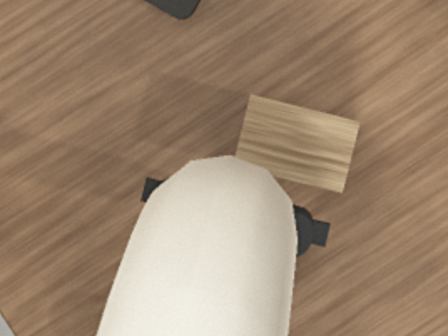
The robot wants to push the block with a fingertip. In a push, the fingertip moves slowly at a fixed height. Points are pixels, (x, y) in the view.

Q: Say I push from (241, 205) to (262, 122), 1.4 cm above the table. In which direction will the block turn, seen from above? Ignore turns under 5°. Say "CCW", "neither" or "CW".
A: CW
